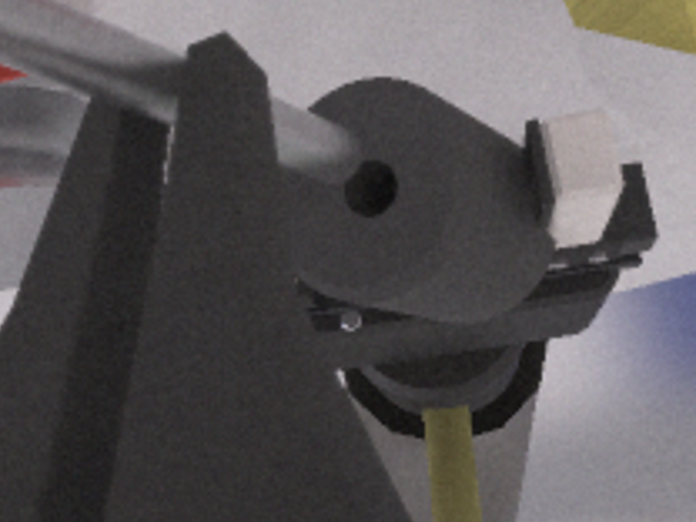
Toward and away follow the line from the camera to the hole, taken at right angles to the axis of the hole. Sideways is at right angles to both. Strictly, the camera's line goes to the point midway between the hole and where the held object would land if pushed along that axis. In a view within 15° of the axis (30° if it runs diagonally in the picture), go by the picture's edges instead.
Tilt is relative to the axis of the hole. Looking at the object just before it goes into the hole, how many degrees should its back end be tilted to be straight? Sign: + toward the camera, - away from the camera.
+2°
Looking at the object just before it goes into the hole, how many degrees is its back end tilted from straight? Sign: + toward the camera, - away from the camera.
-2°
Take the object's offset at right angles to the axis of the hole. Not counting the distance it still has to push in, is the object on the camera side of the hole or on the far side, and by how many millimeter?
On the far side, 2.1 mm.
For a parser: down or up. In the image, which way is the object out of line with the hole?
up
